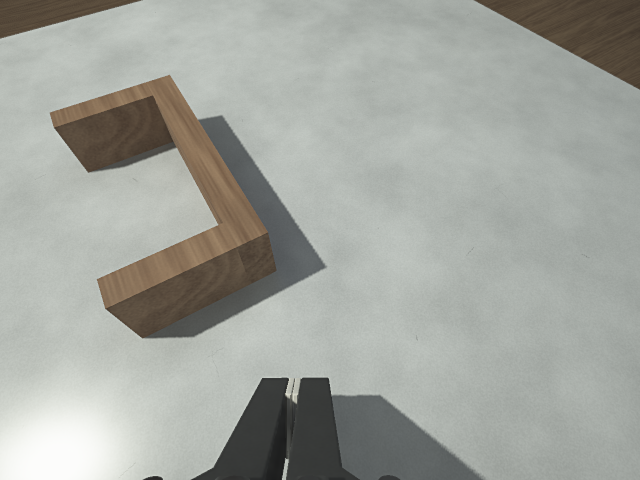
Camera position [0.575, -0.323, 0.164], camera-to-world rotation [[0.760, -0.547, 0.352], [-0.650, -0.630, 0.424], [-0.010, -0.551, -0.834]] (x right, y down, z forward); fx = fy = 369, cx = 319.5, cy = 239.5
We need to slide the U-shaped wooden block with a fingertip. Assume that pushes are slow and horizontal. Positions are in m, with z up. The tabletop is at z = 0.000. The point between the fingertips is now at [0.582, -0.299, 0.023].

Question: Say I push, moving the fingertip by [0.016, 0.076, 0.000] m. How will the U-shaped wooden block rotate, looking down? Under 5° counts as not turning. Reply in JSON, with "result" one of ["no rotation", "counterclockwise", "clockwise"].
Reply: {"result": "no rotation"}
